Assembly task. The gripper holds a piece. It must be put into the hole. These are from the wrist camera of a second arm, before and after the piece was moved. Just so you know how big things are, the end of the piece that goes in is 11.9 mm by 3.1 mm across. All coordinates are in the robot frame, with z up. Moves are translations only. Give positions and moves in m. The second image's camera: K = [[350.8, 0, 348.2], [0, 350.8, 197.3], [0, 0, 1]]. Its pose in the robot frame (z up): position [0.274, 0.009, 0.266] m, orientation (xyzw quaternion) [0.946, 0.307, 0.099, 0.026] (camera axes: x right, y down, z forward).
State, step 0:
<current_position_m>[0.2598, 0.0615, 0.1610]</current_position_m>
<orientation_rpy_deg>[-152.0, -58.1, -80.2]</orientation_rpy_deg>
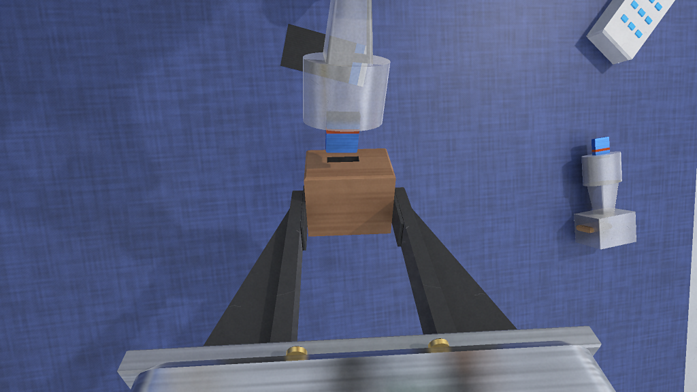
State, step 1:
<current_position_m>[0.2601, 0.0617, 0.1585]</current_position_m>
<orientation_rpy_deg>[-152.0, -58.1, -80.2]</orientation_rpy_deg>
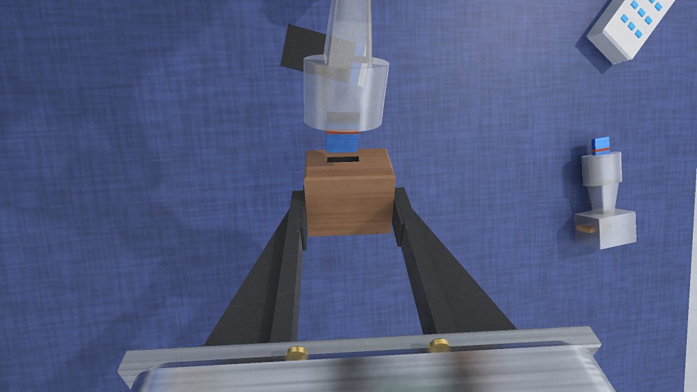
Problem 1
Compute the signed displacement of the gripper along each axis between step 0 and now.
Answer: [0.0003, 0.0002, -0.0025]
